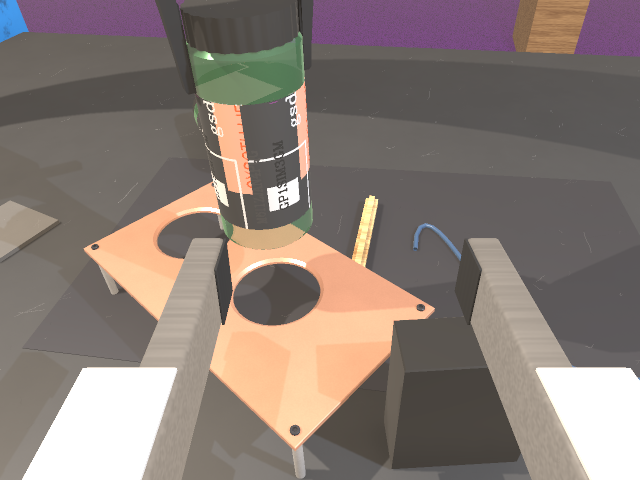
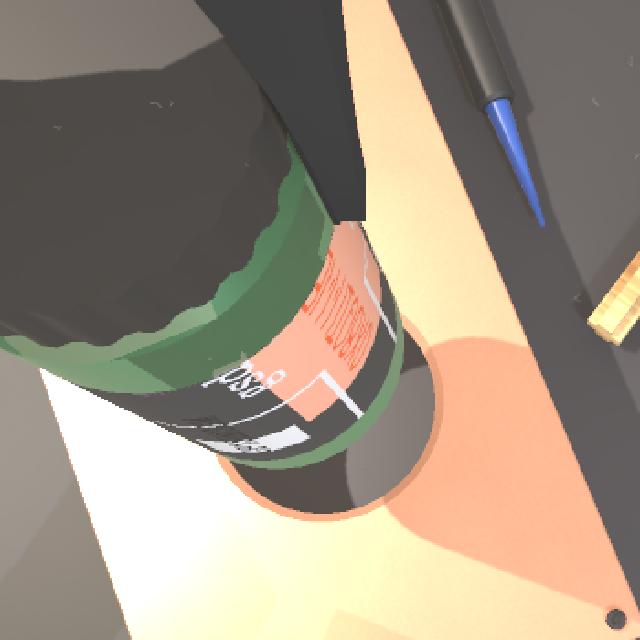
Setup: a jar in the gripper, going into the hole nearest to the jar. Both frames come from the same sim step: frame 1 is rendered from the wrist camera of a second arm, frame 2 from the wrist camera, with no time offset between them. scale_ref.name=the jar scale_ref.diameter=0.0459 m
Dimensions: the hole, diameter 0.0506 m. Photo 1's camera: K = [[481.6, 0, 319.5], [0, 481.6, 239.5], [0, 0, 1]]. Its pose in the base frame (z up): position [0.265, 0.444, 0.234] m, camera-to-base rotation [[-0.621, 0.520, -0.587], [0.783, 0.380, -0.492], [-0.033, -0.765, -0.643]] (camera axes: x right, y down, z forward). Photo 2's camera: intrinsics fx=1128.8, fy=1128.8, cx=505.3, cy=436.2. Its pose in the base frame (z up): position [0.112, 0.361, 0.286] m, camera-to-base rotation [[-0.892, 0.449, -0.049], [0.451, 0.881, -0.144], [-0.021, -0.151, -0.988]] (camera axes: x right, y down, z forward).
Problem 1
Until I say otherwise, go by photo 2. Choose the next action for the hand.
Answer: It's lined up and straight, so push it straight in.
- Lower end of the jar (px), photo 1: (268, 222)
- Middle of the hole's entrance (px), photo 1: (276, 289)
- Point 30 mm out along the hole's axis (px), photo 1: (271, 250)
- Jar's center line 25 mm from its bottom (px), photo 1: (263, 182)
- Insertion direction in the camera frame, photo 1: [0.03, 0.77, 0.64]
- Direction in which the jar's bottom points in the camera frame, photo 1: [0.04, 0.76, 0.64]
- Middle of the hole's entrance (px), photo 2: (323, 402)
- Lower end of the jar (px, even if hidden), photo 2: (282, 348)
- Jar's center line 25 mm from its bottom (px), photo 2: (249, 313)
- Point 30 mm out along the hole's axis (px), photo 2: (297, 375)
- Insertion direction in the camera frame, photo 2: [0.02, 0.15, 0.99]
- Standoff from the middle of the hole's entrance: 47 mm
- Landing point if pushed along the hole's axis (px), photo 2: (327, 395)
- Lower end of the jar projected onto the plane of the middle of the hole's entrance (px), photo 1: (276, 287)
